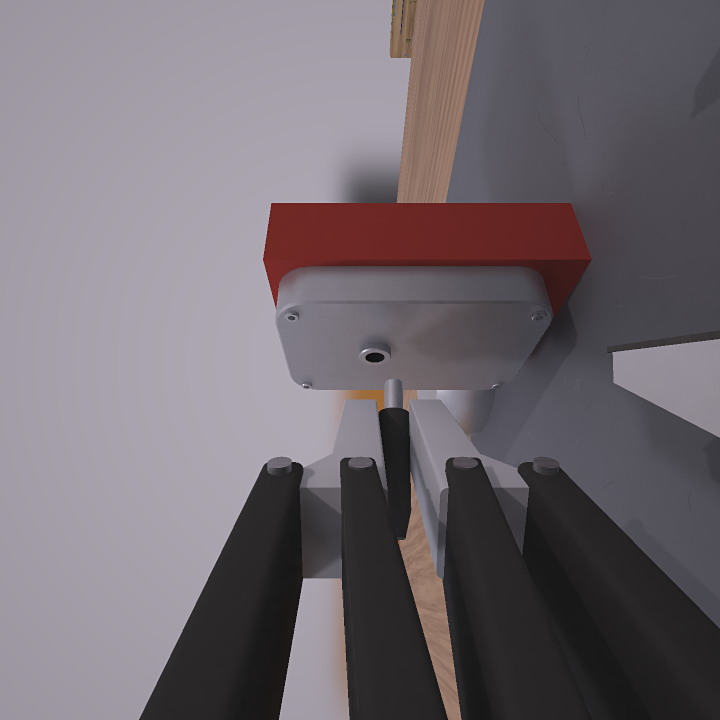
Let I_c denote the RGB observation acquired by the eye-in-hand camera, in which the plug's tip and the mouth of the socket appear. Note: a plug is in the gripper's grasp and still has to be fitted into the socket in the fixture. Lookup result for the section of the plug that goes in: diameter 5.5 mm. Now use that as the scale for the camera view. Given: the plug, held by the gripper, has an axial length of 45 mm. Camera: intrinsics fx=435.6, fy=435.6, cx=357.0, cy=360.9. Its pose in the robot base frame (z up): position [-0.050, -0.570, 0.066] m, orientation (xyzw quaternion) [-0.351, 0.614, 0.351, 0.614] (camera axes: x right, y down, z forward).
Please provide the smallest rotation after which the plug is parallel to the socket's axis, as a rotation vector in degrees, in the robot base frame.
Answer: [0, -2, 0]
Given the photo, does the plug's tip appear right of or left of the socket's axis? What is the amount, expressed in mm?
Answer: Right, 6 mm
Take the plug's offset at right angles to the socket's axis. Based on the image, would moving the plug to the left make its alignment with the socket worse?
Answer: No
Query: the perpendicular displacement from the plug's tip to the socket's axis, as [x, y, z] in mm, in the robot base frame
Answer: [0.0, -1.0, 5.6]
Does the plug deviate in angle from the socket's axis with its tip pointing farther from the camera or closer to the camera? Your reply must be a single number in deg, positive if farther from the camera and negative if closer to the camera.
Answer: 0.2
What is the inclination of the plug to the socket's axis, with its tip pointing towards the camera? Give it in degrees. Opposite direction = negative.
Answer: -0.2
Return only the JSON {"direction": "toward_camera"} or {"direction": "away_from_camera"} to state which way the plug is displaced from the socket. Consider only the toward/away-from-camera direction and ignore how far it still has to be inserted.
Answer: {"direction": "away_from_camera"}
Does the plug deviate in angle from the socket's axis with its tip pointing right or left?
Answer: Right
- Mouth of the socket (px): [374, 357]
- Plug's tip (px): [393, 381]
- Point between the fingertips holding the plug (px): [392, 430]
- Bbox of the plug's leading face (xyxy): [387, 378, 399, 383]
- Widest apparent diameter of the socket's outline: 19 px
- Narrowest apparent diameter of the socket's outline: 10 px
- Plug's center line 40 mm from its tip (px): [393, 516]
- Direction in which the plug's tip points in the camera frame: [0.04, -0.86, 0.51]
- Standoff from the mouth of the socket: 8 mm
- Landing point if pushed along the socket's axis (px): [392, 359]
